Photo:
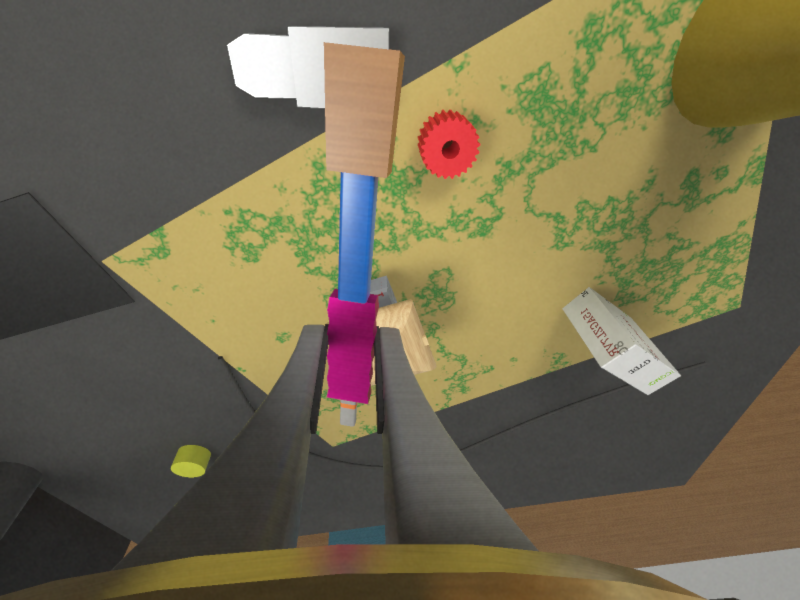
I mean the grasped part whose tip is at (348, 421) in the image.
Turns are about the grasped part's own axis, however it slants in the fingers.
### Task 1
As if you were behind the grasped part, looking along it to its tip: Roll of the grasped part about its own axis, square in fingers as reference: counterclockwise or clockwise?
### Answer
Clockwise
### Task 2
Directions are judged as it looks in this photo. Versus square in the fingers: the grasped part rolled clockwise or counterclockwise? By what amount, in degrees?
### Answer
11.9° clockwise
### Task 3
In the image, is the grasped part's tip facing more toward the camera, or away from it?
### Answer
Away
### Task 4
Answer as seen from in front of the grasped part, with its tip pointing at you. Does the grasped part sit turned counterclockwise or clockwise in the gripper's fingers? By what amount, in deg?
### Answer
11.9° counterclockwise
